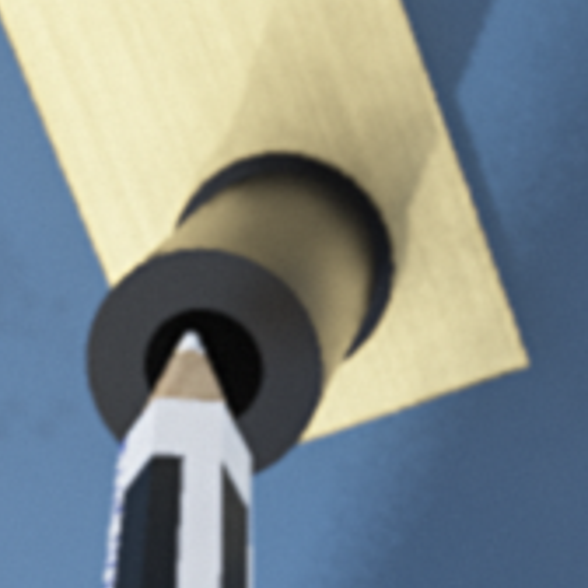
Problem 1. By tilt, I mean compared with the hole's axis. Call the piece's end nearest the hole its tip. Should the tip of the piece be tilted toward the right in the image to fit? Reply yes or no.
yes
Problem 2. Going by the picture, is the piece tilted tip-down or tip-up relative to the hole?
tip-up
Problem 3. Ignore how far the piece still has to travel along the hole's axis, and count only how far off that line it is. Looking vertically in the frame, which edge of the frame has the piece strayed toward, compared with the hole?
The top edge
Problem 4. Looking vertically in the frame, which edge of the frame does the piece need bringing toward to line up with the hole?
The bottom edge
